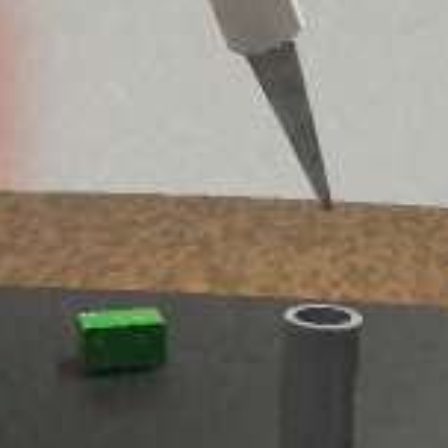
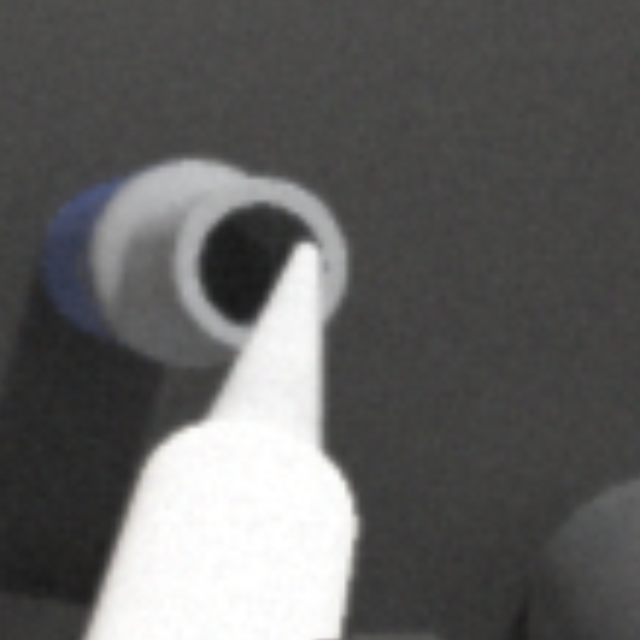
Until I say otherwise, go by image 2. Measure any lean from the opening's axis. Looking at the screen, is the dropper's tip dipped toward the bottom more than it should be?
No

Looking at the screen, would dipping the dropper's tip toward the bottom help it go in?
Yes

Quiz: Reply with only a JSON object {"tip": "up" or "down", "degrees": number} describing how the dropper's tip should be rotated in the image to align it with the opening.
{"tip": "down", "degrees": 24}

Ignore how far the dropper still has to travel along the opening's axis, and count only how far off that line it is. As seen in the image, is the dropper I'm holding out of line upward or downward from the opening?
upward

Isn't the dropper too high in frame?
Yes

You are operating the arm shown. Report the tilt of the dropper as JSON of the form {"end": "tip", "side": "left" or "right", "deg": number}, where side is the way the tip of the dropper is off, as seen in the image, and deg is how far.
{"end": "tip", "side": "right", "deg": 16}
